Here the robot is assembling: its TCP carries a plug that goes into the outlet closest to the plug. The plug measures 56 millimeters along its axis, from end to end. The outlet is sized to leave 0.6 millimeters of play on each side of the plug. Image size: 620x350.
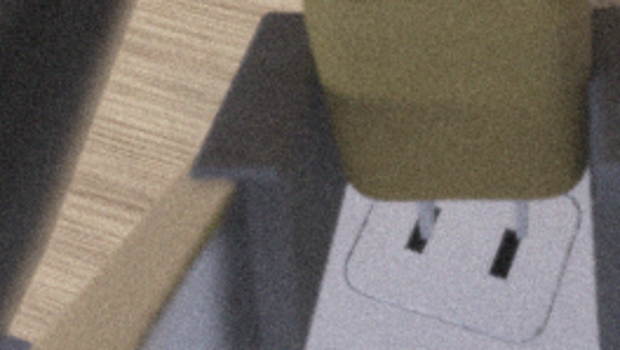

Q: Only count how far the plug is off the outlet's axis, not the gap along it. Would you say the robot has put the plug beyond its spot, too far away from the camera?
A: No
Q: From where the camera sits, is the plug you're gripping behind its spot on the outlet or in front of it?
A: In front
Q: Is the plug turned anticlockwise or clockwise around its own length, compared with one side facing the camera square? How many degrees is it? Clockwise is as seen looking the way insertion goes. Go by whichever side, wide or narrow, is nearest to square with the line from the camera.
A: Clockwise, 8°
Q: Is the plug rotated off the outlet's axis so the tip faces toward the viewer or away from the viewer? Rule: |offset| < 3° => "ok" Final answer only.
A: ok
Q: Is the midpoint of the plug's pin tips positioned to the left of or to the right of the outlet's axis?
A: Right
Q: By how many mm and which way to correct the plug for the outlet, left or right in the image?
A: 2.0 mm left
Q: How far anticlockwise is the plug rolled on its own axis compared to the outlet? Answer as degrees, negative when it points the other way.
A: +19
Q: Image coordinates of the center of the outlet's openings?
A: (464, 240)
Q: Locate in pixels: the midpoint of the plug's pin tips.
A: (475, 218)
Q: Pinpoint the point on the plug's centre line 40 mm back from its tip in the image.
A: (455, 41)
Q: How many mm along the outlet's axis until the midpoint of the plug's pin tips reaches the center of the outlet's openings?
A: 10.9 mm
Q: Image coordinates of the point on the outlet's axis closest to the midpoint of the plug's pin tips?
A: (459, 201)
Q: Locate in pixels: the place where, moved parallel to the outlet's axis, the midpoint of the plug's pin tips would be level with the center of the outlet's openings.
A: (480, 256)
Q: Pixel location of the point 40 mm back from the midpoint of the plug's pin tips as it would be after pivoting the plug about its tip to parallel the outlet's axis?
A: (455, 41)
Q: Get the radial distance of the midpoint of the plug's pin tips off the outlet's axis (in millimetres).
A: 3.4 mm
